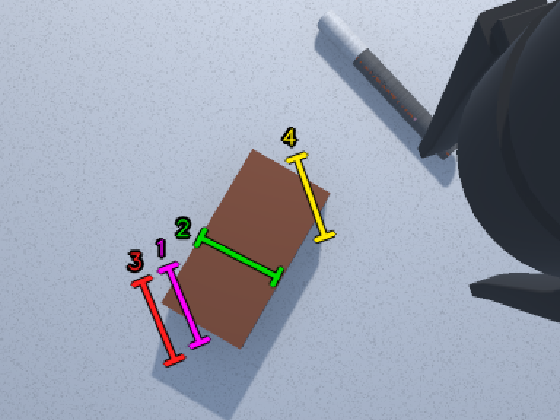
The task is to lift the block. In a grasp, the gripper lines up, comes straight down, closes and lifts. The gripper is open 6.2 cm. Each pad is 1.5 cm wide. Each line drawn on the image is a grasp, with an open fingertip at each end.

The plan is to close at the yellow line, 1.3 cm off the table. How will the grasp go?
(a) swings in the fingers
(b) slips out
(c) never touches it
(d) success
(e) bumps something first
b
